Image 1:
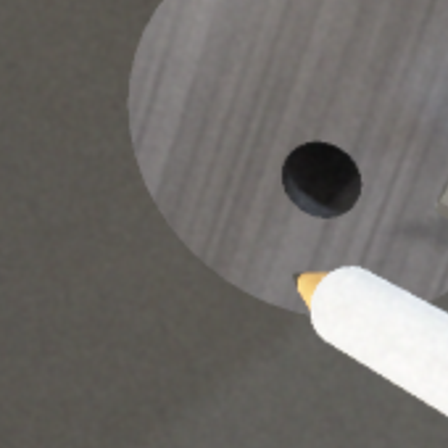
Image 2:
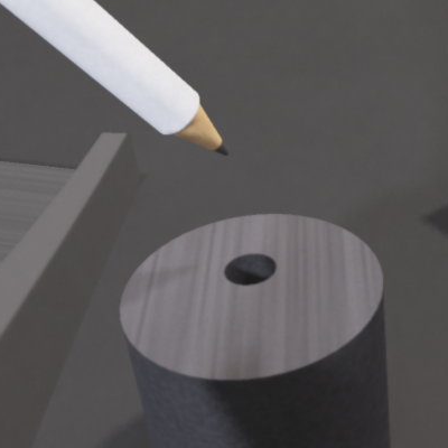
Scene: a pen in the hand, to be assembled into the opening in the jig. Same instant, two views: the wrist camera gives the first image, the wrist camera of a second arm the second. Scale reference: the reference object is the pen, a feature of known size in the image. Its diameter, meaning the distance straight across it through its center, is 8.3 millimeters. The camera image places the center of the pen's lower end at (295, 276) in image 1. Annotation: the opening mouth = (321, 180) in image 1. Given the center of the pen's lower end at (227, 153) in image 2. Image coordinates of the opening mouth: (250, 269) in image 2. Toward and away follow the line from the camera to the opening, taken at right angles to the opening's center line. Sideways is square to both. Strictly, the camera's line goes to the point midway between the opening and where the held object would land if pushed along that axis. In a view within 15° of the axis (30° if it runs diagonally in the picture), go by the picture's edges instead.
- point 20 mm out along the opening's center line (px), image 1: (293, 239)
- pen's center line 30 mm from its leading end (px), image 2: (94, 40)
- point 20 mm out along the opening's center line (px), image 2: (236, 171)
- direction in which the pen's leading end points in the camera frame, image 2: [0.49, 0.51, 0.70]
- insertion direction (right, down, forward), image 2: [0.03, 0.85, 0.53]
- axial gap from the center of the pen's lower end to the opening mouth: 21.7 mm
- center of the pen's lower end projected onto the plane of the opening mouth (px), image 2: (242, 259)
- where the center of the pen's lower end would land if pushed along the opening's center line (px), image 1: (325, 209)
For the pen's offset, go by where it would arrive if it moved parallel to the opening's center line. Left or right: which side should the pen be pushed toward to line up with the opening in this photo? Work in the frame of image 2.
right
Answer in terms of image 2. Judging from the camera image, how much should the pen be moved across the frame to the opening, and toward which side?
1.1 mm toward the right
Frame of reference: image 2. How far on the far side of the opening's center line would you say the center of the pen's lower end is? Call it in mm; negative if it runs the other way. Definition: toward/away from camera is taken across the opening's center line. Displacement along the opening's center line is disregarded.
+3.3
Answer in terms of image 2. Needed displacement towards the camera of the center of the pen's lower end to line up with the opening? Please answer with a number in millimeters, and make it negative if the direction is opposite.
+3.3
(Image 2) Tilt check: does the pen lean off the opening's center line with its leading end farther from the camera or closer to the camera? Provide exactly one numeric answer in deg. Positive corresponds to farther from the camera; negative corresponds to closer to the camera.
+15
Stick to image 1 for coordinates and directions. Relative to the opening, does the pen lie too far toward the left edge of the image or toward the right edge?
It lies too far toward the right edge.
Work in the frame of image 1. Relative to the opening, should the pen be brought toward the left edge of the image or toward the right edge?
It should be brought toward the left edge.
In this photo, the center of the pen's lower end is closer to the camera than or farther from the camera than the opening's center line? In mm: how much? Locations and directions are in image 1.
farther, 3.0 mm
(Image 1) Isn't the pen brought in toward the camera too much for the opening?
No
